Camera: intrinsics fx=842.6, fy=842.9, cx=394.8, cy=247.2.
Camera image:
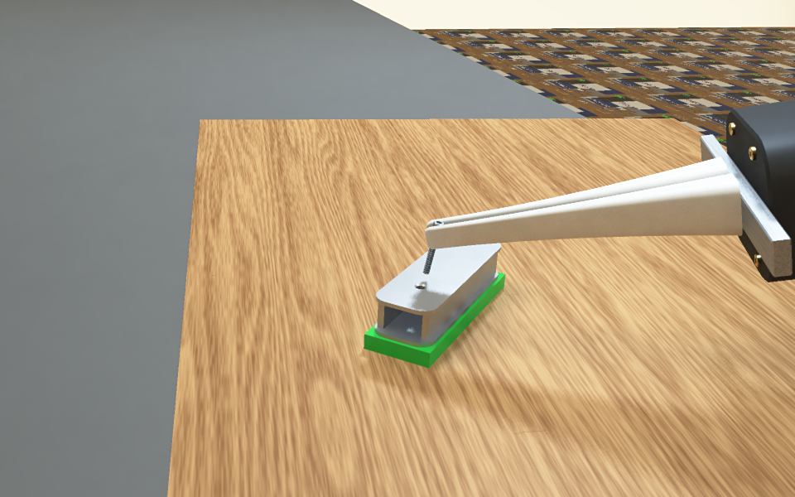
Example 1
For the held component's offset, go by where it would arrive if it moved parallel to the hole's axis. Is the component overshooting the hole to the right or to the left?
right
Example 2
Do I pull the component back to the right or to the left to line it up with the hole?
left
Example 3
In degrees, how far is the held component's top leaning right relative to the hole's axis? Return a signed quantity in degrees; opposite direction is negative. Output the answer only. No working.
9.7
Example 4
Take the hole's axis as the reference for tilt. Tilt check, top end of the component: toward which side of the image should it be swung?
Left
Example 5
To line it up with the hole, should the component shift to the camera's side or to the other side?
the camera's side
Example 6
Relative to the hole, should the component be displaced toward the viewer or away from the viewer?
Toward the viewer
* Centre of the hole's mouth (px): (420, 286)
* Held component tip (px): (425, 272)
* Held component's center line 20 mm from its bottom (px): (436, 231)
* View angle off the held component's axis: 64.5°
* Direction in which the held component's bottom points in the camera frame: [-0.21, 0.89, 0.41]
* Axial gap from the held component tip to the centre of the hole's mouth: 0.33 cm
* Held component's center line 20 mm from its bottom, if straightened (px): (428, 229)
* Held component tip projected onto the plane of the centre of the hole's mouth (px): (425, 279)
